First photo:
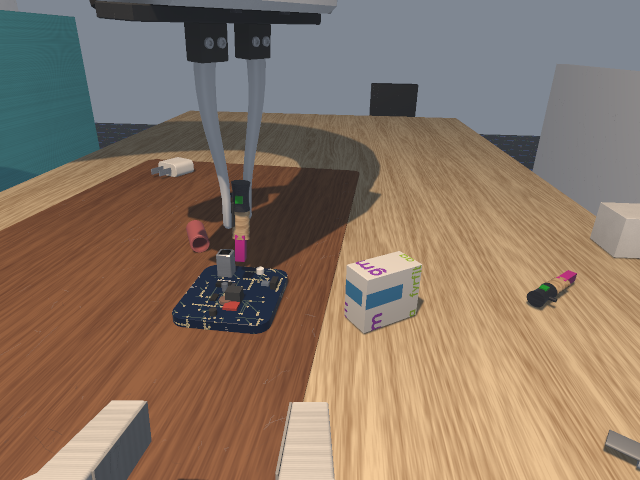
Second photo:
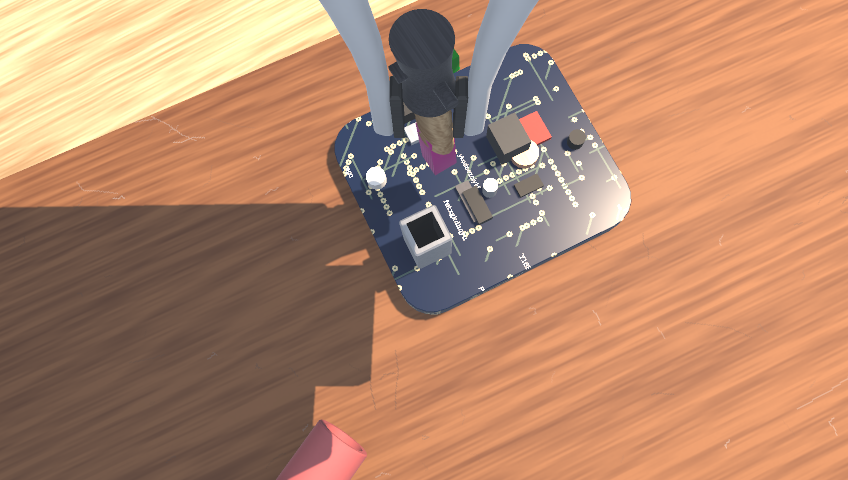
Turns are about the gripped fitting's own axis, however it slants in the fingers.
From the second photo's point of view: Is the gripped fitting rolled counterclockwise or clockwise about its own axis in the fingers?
Counterclockwise
